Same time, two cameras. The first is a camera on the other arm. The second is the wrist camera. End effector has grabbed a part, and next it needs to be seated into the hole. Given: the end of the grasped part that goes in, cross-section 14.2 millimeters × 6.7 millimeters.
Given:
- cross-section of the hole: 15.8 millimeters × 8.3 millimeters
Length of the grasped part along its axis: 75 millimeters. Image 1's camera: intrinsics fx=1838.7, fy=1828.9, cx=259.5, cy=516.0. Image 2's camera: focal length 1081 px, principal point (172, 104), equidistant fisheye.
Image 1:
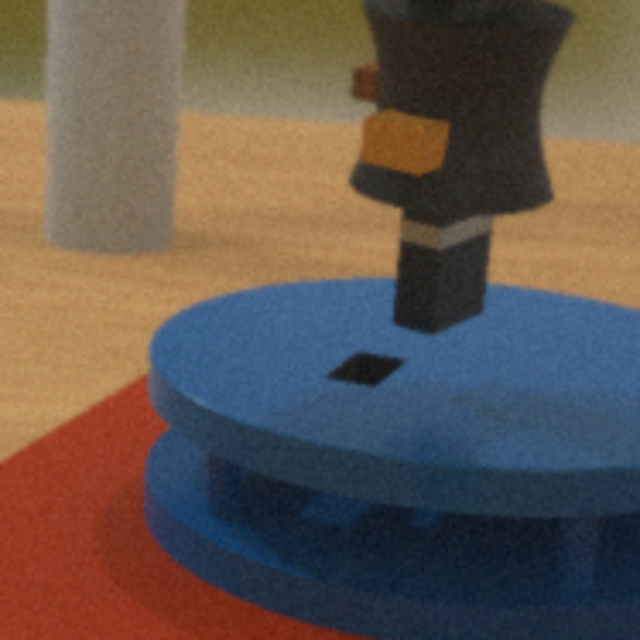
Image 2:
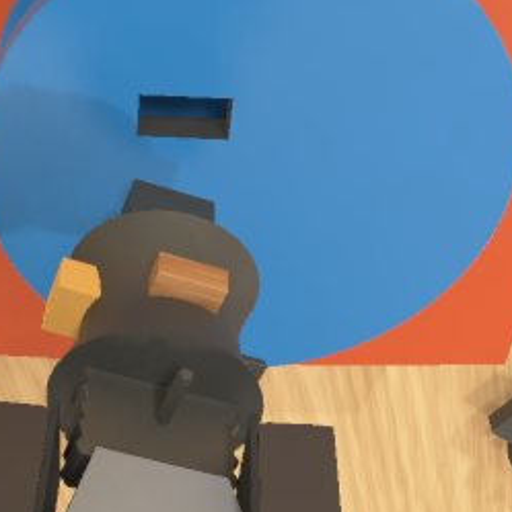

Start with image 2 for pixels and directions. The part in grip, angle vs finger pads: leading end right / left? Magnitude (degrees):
0.0°
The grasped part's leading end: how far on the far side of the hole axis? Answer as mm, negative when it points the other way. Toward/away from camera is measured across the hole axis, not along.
10.7
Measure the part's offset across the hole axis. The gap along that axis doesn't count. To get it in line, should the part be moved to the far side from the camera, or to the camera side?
To the camera side, 10.7 mm.
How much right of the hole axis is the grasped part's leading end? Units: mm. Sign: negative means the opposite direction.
-3.4
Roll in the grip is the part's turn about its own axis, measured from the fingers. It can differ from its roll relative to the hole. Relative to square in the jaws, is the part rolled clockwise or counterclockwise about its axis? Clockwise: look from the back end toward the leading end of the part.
Clockwise
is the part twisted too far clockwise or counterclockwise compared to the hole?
clockwise
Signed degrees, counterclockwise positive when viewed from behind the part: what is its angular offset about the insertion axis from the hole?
-15.1
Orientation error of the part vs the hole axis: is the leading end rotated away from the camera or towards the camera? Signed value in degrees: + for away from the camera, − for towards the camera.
-0.8
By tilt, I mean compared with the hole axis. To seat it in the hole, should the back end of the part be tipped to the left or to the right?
right
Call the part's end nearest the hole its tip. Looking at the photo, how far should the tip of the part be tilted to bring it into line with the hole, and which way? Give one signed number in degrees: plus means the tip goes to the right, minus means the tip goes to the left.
-3.7°
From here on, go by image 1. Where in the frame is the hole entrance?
(366, 368)
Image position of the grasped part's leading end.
(438, 319)
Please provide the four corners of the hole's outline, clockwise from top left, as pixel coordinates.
(322, 378), (357, 351), (408, 360), (375, 387)
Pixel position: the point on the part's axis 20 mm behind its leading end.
(451, 185)
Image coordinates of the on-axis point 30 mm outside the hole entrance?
(382, 171)
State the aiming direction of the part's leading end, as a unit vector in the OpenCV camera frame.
[-0.05, 0.90, 0.44]
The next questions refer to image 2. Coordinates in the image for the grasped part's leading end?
(168, 204)
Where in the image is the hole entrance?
(184, 117)
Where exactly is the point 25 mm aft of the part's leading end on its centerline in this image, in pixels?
(161, 306)
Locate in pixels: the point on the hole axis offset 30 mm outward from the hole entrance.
(191, 226)
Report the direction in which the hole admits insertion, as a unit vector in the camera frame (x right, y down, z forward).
[-0.03, -0.52, 0.85]
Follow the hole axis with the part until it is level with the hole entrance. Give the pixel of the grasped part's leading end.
(167, 170)
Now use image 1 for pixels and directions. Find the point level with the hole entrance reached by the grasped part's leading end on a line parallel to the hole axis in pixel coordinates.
(431, 384)
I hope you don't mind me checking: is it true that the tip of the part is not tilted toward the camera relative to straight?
Yes
